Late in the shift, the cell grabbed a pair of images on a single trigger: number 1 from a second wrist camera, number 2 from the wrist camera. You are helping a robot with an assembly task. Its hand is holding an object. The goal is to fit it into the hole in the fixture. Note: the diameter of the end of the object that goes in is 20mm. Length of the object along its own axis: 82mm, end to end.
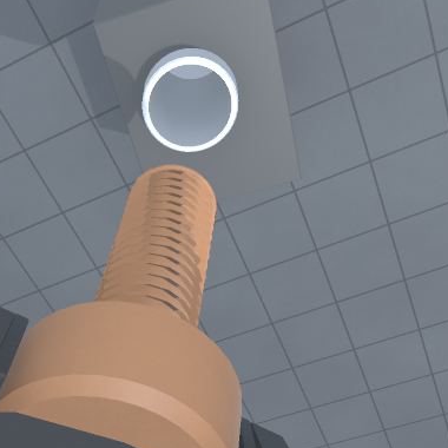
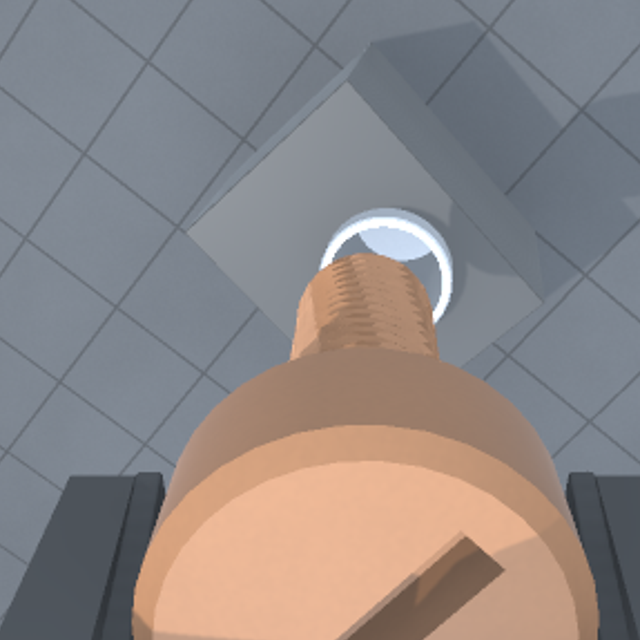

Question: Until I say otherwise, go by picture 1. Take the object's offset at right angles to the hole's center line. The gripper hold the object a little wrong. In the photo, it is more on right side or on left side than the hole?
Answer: Left side

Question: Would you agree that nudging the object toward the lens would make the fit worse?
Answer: No

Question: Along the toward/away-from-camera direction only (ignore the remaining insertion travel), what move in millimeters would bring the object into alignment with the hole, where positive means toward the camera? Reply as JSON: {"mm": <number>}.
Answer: {"mm": 6.6}

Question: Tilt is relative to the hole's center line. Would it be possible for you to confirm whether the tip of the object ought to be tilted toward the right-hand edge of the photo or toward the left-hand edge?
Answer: It ought to be tilted toward the left-hand edge.
